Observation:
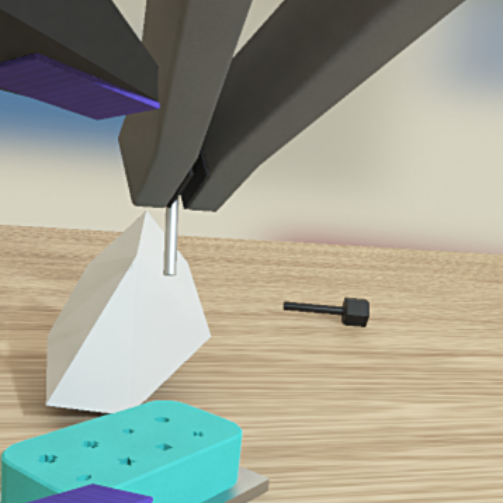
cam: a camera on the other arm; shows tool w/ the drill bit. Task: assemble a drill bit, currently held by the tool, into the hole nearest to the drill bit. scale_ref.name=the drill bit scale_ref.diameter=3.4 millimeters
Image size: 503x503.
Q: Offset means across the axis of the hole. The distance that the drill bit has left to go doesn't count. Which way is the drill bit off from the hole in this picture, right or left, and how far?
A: Left, 1 mm
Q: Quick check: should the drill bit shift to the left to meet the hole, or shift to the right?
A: It should shift to the right.
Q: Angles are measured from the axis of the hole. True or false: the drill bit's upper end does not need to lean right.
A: false
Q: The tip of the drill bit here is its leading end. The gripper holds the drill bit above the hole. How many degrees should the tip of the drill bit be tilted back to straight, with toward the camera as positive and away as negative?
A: -13.9°
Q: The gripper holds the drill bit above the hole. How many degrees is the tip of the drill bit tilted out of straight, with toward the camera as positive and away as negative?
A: +13.9°
